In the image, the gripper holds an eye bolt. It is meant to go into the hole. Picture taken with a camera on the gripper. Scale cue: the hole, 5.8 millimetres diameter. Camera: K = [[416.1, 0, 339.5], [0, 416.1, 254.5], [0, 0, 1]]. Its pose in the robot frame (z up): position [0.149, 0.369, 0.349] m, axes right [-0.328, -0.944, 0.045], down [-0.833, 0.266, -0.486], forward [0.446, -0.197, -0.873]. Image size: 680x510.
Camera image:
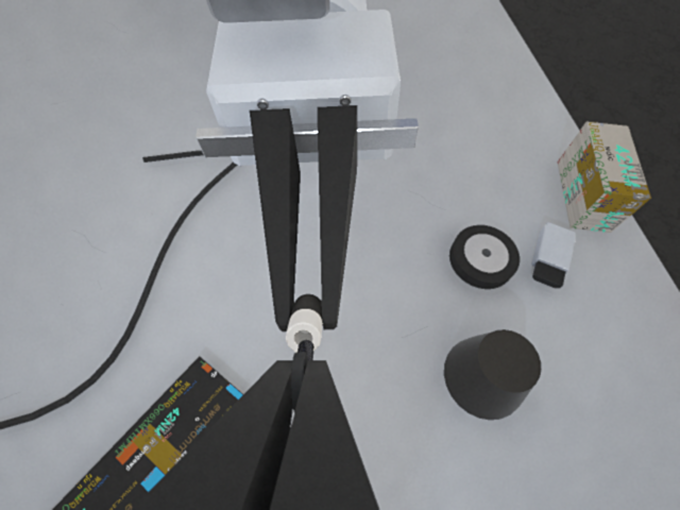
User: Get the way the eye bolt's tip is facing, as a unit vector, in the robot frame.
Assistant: [0.68, -0.27, -0.69]
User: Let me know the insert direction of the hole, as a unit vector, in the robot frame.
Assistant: [0.68, -0.27, -0.69]
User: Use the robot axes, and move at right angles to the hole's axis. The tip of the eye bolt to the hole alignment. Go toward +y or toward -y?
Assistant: +y
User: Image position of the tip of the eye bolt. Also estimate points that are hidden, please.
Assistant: (306, 346)
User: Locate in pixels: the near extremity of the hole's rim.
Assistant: (304, 330)
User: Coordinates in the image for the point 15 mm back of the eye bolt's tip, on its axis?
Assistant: (302, 375)
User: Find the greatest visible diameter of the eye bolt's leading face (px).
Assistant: 16
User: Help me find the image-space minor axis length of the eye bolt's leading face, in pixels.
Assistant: 14
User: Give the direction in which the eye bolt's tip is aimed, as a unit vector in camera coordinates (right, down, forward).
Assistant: [0.00, -0.30, 0.95]
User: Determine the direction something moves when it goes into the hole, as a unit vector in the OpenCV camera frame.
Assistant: [0.00, -0.30, 0.95]
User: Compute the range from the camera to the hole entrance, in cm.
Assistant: 13.3 cm
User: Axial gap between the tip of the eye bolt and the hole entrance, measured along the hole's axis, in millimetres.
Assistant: 4.8 mm
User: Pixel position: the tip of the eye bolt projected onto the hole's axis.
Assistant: (302, 346)
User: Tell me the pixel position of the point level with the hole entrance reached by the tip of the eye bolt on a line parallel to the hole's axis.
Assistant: (307, 338)
